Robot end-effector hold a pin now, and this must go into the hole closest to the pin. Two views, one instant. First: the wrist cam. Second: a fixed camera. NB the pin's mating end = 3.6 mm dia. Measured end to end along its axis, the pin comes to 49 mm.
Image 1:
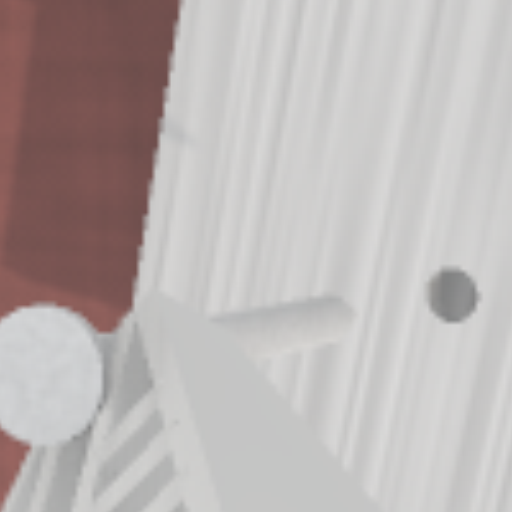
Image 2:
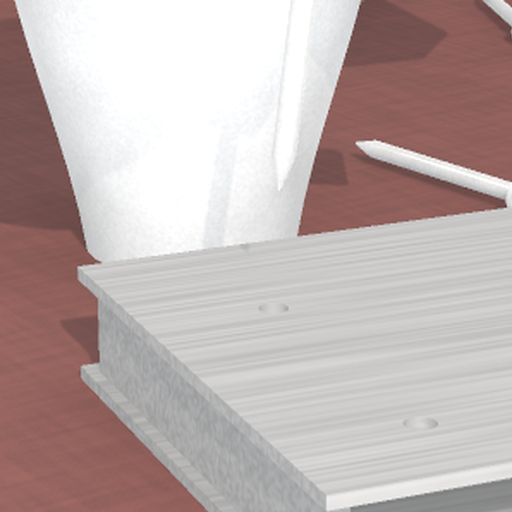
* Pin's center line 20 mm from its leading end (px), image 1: (248, 334)
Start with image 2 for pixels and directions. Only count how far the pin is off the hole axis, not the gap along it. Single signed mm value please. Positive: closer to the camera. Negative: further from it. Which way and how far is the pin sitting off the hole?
-1
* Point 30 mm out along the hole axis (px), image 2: (274, 111)
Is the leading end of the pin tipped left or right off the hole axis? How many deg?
7 deg left
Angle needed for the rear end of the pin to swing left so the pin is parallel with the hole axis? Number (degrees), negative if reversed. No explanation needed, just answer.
7
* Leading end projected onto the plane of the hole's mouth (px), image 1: (447, 280)
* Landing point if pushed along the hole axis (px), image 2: (278, 305)
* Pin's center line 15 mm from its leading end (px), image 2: (291, 90)
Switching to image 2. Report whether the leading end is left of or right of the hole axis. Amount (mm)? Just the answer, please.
1 mm right
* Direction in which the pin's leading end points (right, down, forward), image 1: [0.48, -0.12, 0.87]
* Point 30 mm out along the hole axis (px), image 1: (287, 357)
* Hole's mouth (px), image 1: (452, 295)
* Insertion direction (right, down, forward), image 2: [0.02, 0.92, 0.38]
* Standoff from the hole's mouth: 18 mm
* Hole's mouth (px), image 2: (273, 308)
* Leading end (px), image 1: (354, 313)
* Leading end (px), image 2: (279, 190)
